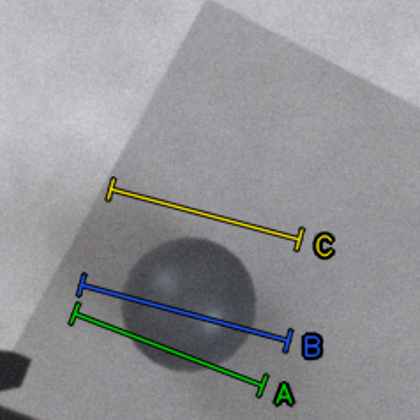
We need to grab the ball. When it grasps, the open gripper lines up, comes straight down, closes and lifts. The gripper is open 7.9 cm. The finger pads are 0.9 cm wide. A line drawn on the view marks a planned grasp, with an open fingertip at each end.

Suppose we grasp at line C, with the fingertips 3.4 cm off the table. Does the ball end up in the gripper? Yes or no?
No
